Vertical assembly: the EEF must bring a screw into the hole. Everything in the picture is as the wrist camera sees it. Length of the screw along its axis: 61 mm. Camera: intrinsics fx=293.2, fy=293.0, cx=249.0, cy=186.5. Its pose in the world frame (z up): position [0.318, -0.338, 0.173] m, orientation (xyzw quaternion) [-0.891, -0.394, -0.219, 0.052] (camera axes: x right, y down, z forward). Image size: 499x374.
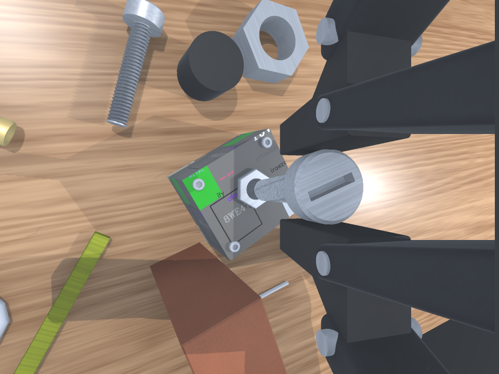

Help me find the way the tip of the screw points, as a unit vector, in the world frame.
[0.22, 0.09, -0.97]

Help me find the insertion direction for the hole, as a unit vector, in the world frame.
[0.00, 0.00, -1.00]

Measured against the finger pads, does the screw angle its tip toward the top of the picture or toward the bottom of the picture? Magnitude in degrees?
down, 1 degree

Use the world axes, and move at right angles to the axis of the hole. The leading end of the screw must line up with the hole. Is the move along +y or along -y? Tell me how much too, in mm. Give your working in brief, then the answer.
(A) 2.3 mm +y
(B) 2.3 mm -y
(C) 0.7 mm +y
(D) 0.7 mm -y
Move toward the bottom of the picture ≈ 0.3 mm, along [0.60, -0.80, 0.00]
Move to the far side ≈ 4.2 mm, along [0.80, 0.60, 0.00]
y: 0.3 × -0.8 + 4.2 × 0.6 = 2.3 mm
=> A

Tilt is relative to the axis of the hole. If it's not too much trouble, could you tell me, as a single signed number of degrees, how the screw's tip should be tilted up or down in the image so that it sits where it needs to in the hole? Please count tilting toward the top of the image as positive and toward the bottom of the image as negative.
+4°

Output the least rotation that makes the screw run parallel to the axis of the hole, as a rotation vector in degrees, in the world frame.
[-5, 13, 0]

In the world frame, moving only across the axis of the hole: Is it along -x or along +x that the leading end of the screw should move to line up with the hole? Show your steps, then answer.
Move toward the bottom of the picture ≈ 0.3 mm, along [0.60, -0.80, 0.00]
Move to the far side ≈ 4.2 mm, along [0.80, 0.60, 0.00]
x: 0.3 × 0.6 + 4.2 × 0.8 = 3.5 mm
=> +x

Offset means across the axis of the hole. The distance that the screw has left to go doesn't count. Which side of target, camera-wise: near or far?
Near.

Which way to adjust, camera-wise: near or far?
Far.

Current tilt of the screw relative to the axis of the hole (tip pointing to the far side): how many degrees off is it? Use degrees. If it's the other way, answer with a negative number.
14

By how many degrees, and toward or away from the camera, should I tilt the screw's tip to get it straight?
14 degrees, toward the camera.

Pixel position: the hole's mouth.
(256, 189)

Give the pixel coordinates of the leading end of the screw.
(264, 190)

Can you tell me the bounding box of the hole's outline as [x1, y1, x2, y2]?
[246, 178, 265, 199]

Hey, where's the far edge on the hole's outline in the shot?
(265, 190)

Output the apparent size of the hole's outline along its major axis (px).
22 px

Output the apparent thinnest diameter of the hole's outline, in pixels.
19 px

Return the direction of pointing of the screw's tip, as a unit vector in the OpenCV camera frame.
[-0.22, 0.03, 0.97]

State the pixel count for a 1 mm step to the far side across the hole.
1.8

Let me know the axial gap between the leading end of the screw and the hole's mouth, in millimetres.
16.2 mm

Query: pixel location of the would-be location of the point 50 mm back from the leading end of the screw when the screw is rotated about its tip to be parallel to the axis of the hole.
(345, 205)

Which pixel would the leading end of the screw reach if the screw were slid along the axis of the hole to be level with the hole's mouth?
(249, 187)

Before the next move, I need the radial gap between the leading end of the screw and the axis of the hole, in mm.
4.2 mm
